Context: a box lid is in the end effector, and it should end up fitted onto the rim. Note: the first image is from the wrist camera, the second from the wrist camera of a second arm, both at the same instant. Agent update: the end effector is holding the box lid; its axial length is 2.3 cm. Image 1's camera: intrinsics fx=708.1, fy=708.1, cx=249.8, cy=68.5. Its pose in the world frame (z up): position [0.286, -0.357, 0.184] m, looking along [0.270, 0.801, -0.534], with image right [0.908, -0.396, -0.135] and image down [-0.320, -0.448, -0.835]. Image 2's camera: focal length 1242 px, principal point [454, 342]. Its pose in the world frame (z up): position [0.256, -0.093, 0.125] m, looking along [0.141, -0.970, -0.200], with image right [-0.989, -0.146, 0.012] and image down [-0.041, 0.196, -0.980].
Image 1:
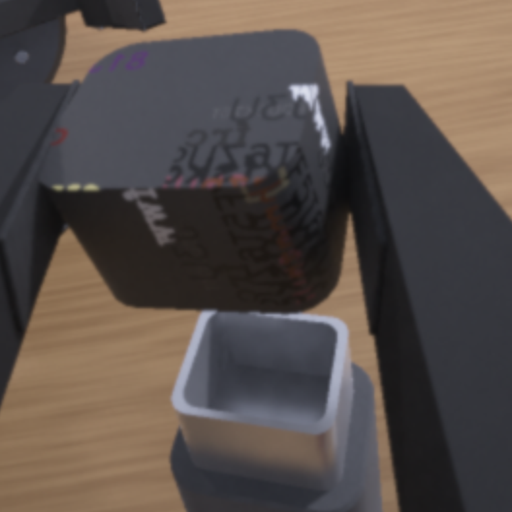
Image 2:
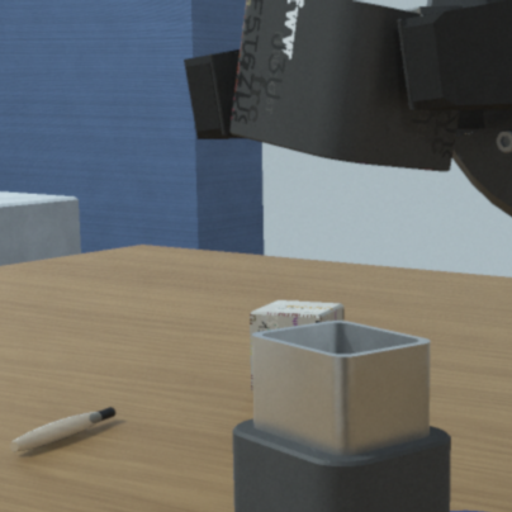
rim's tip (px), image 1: [262, 363]
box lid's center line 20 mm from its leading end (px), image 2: [357, 24]
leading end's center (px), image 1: [233, 226]
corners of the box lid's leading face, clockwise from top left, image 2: [214, 130], [340, 144], [465, 174], [337, 162]
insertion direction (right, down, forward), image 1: [0.14, 0.83, 0.53]
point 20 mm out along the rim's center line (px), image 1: [244, 277]
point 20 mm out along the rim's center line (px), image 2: [339, 216]
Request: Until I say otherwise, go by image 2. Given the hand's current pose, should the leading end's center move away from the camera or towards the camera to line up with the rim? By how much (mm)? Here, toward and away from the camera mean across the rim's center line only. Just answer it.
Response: away, 0.1 mm
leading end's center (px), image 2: [339, 152]
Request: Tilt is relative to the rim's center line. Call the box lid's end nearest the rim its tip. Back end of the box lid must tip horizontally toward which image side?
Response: Left
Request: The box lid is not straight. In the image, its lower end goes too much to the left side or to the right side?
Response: left
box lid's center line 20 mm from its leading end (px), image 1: [187, 119]
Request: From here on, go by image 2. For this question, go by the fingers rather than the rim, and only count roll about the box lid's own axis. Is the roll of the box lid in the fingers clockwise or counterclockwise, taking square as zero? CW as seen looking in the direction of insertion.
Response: clockwise
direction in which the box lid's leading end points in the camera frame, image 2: [-0.16, 0.97, 0.20]
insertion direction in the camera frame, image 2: [-0.01, 0.98, 0.20]
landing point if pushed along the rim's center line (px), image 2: [340, 337]
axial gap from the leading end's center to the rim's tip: 30.2 mm
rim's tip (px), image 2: [340, 337]
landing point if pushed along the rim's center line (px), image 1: [261, 362]
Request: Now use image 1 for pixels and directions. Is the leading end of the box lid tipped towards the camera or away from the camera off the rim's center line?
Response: away
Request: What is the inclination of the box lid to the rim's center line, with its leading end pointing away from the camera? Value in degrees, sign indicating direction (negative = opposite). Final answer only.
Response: 3
